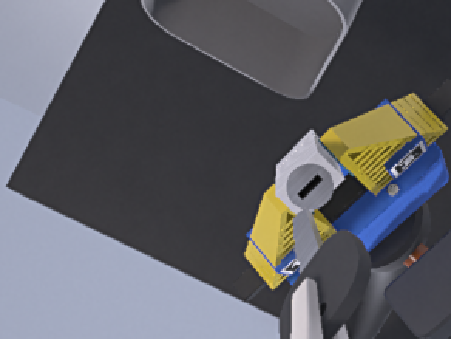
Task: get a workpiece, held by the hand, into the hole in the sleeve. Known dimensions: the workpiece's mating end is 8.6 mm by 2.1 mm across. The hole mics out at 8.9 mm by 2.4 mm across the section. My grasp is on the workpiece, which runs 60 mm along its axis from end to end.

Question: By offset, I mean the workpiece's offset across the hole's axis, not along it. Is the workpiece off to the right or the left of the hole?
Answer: It's off to the left.

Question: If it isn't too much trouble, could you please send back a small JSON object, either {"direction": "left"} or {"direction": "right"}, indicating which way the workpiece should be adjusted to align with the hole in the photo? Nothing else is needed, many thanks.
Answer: {"direction": "right"}

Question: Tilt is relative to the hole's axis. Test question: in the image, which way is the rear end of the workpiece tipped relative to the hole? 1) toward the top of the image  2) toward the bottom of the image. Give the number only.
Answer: 2

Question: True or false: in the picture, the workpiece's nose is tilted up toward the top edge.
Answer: True

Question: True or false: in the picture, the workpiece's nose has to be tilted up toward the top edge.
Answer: False

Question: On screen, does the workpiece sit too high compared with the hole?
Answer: No

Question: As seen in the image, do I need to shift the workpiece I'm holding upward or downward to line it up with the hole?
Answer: upward

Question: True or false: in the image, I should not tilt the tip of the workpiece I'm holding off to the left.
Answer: True

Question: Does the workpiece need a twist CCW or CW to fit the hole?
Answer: It needs an 11° twist CW.

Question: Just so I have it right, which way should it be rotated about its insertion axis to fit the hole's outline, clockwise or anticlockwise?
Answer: Clockwise

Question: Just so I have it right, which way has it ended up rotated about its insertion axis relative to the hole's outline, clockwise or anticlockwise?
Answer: Anticlockwise
